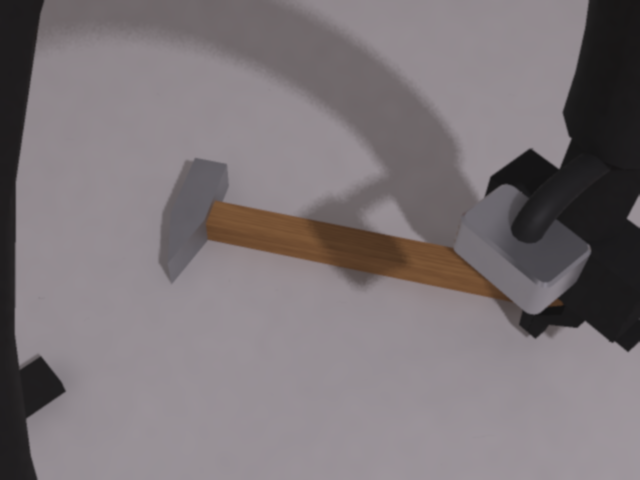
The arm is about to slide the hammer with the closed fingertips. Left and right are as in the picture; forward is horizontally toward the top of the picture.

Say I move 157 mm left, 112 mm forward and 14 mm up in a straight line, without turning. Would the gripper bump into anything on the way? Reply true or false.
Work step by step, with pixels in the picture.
Path of the gripper's tip: (531, 327) to (288, 175)
Height above the table: 9 mm to 23 mm
After 36 mm, a finger hits the hammer at (479, 279).
Answer: true
